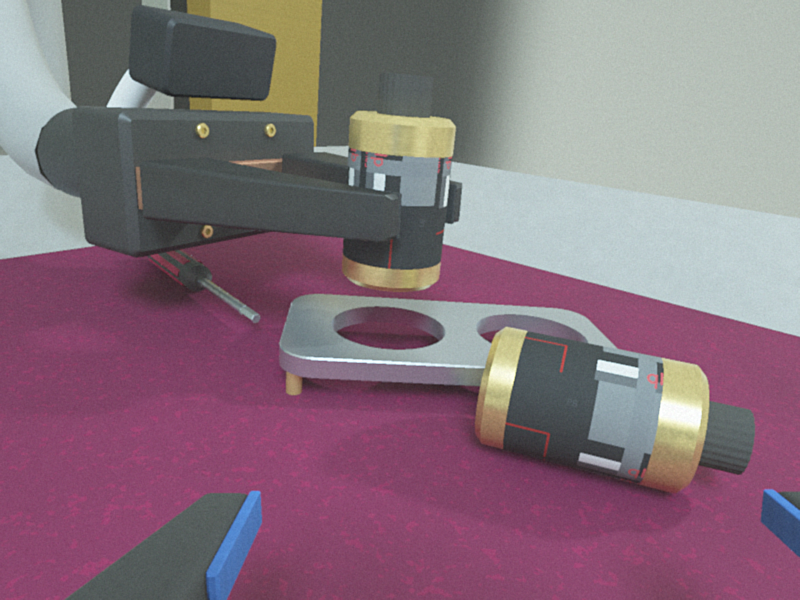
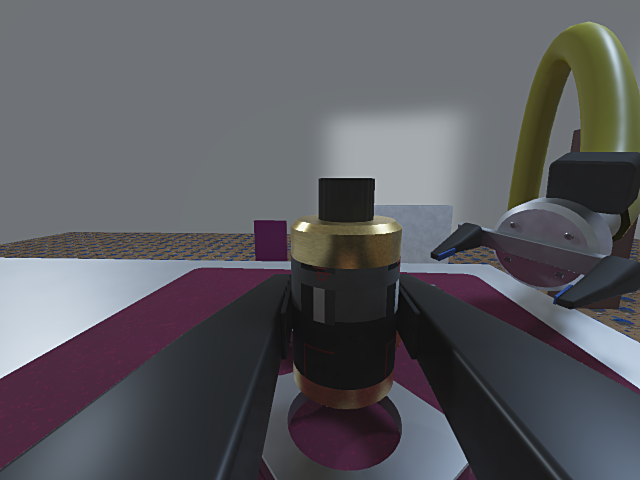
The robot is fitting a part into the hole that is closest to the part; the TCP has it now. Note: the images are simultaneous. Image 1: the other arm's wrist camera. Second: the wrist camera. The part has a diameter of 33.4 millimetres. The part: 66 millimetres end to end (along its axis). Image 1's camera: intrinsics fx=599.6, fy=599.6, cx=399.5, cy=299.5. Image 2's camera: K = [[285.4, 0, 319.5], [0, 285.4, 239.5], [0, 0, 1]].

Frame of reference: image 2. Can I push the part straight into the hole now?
Yes. It's lined up and straight, so guide it straight in.
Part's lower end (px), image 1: (390, 278)
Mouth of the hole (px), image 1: (388, 326)
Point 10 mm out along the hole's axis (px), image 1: (391, 299)
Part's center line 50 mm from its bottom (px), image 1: (402, 127)
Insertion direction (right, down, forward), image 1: [-0.09, 0.94, 0.33]
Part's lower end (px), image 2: (342, 376)
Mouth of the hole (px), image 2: (343, 415)
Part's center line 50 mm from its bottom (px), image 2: (345, 231)
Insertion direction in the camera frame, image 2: [0.00, 0.98, 0.19]
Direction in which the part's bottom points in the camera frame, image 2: [0.00, 0.98, 0.19]
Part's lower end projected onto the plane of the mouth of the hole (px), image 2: (341, 419)
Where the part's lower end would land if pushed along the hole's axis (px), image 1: (386, 324)
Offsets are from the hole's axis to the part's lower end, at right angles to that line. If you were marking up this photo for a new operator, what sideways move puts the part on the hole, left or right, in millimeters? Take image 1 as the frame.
Right, 1.0 mm
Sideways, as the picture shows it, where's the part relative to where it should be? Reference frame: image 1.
Too far left
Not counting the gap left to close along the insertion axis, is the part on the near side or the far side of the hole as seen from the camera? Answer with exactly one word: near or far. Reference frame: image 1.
far
